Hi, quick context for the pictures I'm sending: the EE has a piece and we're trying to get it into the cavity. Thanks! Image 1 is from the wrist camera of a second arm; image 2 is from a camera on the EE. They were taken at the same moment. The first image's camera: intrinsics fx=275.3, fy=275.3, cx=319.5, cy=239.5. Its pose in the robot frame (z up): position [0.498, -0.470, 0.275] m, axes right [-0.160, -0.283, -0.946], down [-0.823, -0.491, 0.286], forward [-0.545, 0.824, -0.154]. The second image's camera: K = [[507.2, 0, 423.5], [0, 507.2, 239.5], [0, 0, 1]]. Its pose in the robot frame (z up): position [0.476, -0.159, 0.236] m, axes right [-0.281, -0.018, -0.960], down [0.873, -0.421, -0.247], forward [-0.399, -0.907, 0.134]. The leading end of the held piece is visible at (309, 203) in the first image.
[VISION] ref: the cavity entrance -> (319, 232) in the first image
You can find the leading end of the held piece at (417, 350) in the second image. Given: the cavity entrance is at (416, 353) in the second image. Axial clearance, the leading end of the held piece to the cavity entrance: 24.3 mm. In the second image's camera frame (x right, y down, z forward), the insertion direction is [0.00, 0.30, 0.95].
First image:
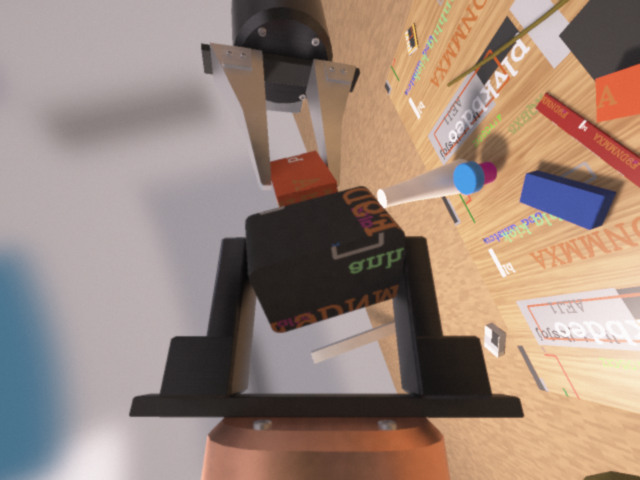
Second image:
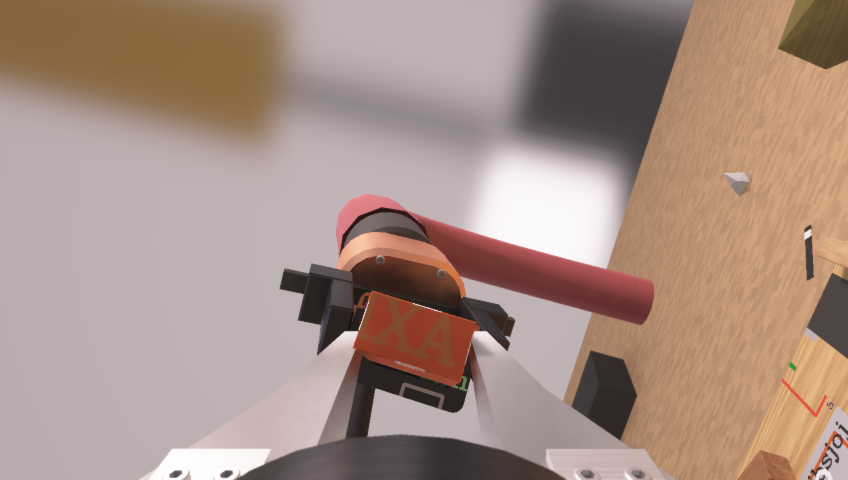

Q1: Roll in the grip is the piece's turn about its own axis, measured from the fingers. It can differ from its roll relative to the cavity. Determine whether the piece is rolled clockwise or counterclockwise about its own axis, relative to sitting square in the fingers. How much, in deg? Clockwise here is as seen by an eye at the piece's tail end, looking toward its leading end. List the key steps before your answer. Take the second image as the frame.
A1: Across its leading end, its midline runs from (376, 337) to (458, 363)
Square in the fingers, that would run from (374, 350) to (460, 350)
So it's rolled about 17° clockwise
So: Clockwise, 17°

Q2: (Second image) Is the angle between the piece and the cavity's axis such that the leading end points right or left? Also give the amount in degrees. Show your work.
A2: Leading end at (417, 350)
30 mm back along its center line: (415, 340)
If it were straight, that would be at (415, 340)
The difference has a component of 0.2 px right
At about 3.26 px/mm, that's 0.2 / 3.26 = 0.1 mm
Its tail end leans asin(0.1 / 30) = 0° that way
So: 0°

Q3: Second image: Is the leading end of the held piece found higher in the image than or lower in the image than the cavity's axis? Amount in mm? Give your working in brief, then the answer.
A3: Leading end at (417, 350), cavity at (416, 353)
Gap along the axis ≈ 24.3 mm
Pushed straight in, it lands at (418, 355)
Its miss has a component of 2.4 px down in the image
Scale that way ≈ 2.5 px/mm
Offset = 2.4 / 2.5 = 1.0 mm
So: Lower, 1.0 mm
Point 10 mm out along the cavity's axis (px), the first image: (314, 220)
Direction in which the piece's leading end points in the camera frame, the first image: [0.25, 0.60, -0.76]
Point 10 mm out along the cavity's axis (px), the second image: (415, 351)
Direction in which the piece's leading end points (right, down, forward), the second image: [0.00, 0.30, 0.95]
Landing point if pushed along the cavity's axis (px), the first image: (321, 230)
